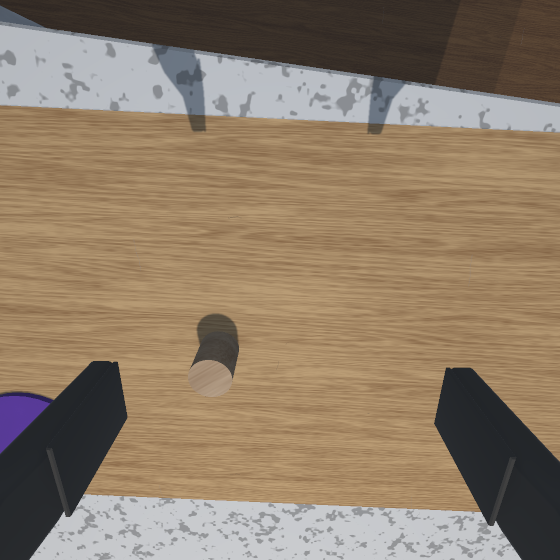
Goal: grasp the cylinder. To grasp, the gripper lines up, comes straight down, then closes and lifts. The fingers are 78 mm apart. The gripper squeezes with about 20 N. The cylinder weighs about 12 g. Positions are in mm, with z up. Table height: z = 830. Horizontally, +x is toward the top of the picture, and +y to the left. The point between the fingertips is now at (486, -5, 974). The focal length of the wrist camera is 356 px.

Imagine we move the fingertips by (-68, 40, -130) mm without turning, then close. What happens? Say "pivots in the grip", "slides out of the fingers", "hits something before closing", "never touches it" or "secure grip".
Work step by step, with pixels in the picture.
Open fingertips: (162, 346) and (281, 348)
Their height above the table: 14 mm
Way in: clear.
The fingers overlap it by 21 mm from their tips.
Width at the pads: 26 mm
Once gripped, the pads press on it about 5° from head-on.
Weight: about 12 g
Center of mass: (215, 362), 8 mm horizontally from the middle of where it's gripped
The pads can hold that.
Answer: secure grip

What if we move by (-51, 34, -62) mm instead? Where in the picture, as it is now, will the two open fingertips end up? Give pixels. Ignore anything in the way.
(124, 393) and (293, 396)

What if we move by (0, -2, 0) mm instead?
(129, 390) and (445, 396)

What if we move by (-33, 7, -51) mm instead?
(170, 376) and (358, 379)

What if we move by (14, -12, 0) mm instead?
(163, 340) and (499, 346)
